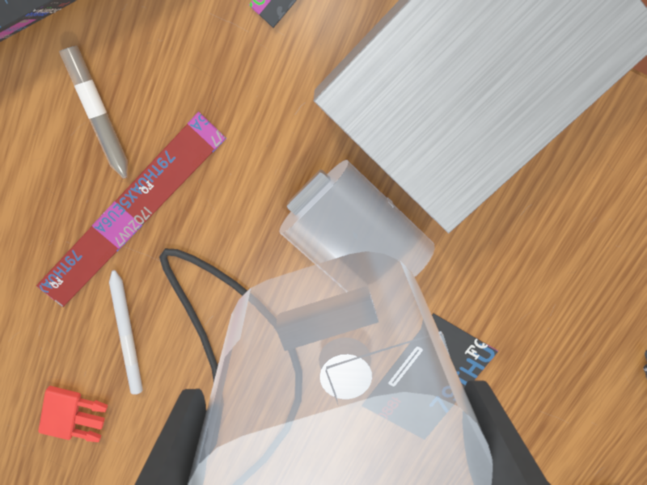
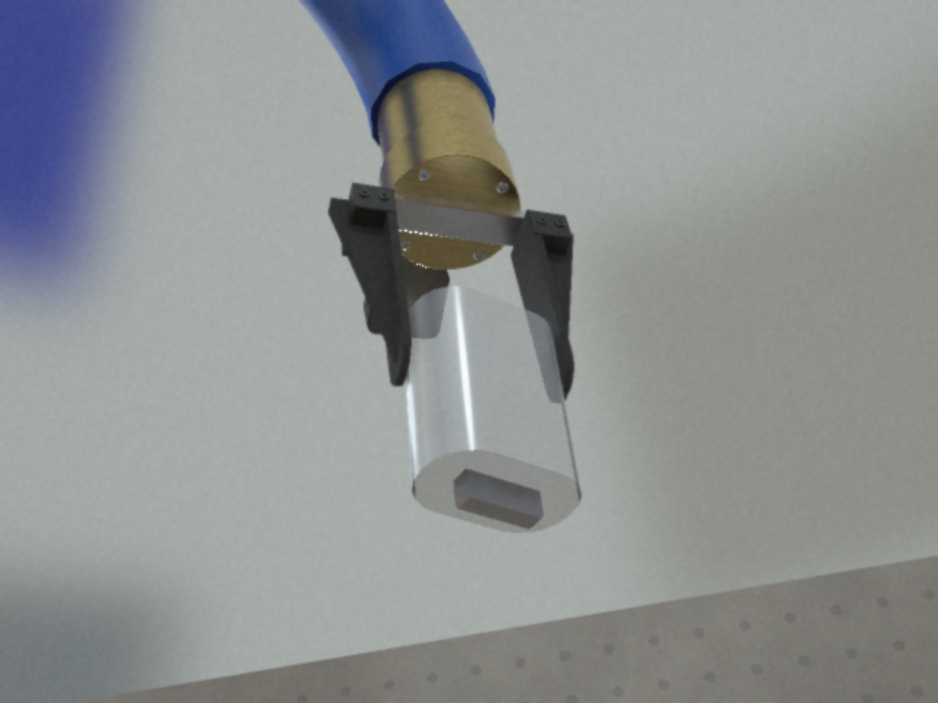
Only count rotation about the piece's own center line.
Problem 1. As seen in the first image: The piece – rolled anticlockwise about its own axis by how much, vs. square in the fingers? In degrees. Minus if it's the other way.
+17

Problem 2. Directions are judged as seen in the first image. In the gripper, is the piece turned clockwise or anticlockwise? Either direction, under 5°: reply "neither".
Anticlockwise

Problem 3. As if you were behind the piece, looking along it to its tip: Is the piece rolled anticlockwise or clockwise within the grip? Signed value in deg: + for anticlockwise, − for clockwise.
+17

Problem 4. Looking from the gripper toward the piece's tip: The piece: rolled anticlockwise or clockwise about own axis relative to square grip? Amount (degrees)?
17° anticlockwise
